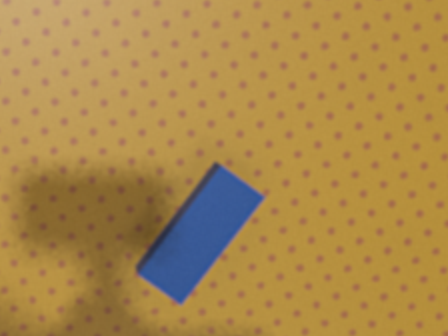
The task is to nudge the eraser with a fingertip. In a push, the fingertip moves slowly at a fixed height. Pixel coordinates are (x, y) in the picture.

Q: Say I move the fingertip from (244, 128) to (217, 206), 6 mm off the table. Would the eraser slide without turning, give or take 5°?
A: Yes
